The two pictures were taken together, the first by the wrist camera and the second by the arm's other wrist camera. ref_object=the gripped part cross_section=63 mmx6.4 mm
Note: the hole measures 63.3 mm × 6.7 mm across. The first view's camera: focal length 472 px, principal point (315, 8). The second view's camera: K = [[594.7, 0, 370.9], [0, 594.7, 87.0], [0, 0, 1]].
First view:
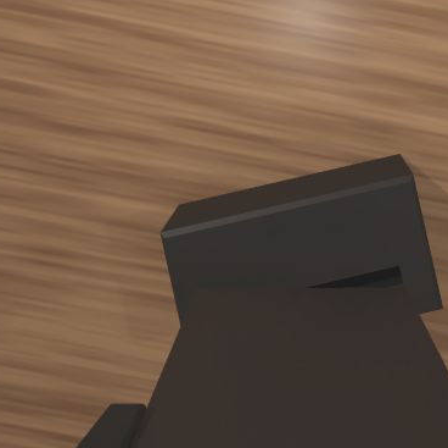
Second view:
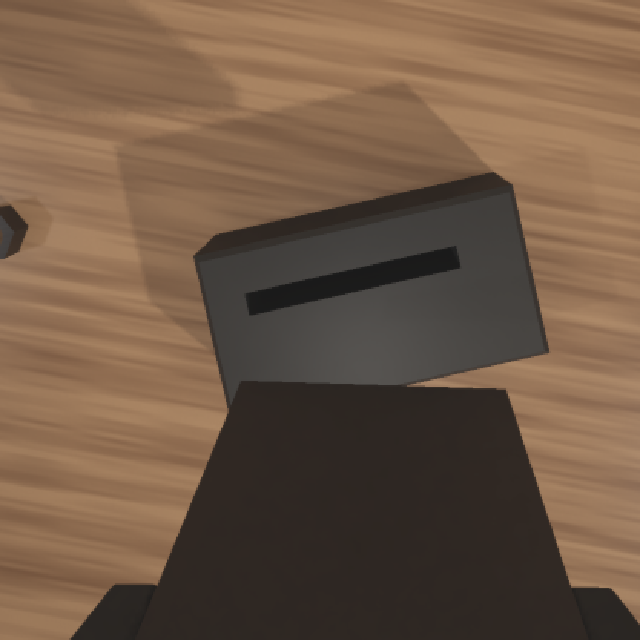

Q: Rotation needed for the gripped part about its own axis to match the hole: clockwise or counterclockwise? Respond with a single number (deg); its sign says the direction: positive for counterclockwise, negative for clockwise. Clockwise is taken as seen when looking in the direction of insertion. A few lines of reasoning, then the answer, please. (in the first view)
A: Across its leading end, its midline runs from (195, 300) to (405, 298)
Matched to the hole, that would run from (197, 326) to (402, 272)
So it's rolled about 14° clockwise
Answer: 14
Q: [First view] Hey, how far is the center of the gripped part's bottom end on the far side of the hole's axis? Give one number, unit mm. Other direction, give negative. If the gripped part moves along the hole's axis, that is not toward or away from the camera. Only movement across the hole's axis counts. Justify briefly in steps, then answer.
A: The first view: leading end at (301, 299), hole at (317, 294)
The second view: leading end at (372, 396), hole at (353, 280)
Let g be the gap along the axis, d the offset away from the first view's camera, and s the offset to the right in the first view
s ≈ -5.2 mm
In the first view it looks 1.1 mm out along the axis: 0.51 g + 0.86 d + 0.02 s = 1.1
In the second view it looks 26.0 mm out along the axis: 0.31 g - 0.95 d + 0.07 s = 26.0
Solving: g = 31.7 mm, d = -17.4 mm
Answer: -17.4
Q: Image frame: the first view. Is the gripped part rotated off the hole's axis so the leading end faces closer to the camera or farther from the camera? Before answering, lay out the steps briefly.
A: If it were straight, the gripped part would be seen about 31° from end-on
It's seen about 25° from end-on
Its back end leans 31 - 25 = 6° closer to the camera, so its leading end points farther from the camera
Answer: farther
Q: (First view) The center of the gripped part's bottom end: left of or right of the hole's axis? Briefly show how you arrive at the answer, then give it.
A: Leading end at (301, 299), hole at (317, 294)
Gap along the axis ≈ 31.7 mm
Pushed straight in, it lands at (302, 246)
Its miss has a component of 14.1 px left
Scale that way ≈ 2.72 px/mm
Offset = 14.1 / 2.72 = 5.2 mm
Answer: left
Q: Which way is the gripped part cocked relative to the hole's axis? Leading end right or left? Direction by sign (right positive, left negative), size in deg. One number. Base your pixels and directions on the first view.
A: -2
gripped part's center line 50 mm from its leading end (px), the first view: (307, 426)
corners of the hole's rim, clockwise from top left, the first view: (231, 305), (399, 265), (403, 283), (235, 323)
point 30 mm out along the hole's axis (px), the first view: (319, 353)
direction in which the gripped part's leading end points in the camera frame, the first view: [-0.05, 0.11, 0.99]
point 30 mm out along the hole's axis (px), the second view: (350, 321)
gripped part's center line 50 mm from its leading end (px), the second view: (365, 597)
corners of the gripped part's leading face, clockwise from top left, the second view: (241, 379), (505, 388), (504, 413), (241, 405)
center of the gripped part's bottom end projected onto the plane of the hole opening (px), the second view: (371, 339)
